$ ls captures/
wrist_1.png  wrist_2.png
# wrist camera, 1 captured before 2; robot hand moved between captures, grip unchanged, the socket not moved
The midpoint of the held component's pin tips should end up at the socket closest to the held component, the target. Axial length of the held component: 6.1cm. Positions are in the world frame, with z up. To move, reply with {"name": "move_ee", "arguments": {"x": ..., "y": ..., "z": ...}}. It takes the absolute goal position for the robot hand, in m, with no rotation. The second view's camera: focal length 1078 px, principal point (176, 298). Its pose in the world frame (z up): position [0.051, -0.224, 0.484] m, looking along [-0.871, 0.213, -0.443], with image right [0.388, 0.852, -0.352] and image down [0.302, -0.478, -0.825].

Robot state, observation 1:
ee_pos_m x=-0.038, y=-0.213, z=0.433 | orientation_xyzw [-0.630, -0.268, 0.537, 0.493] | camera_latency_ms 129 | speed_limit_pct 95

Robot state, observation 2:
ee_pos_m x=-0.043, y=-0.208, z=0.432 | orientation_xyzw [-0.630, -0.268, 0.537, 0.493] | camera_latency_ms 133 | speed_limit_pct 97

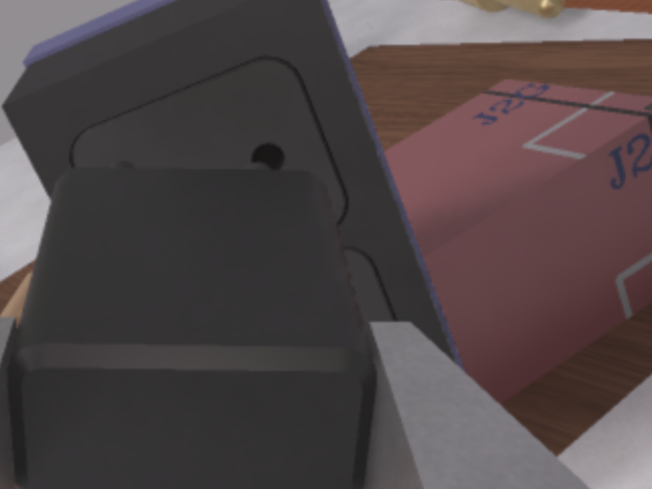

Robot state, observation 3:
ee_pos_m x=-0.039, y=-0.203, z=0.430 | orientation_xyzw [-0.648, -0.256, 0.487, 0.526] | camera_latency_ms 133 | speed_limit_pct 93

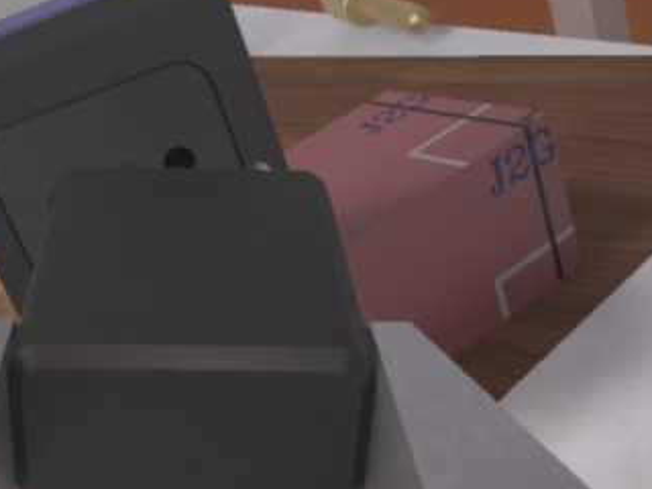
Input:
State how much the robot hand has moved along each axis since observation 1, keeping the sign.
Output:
x=-0.001, y=0.010, z=-0.003

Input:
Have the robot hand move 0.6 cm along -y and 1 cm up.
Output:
{"name": "move_ee", "arguments": {"x": -0.039, "y": -0.209, "z": 0.440}}
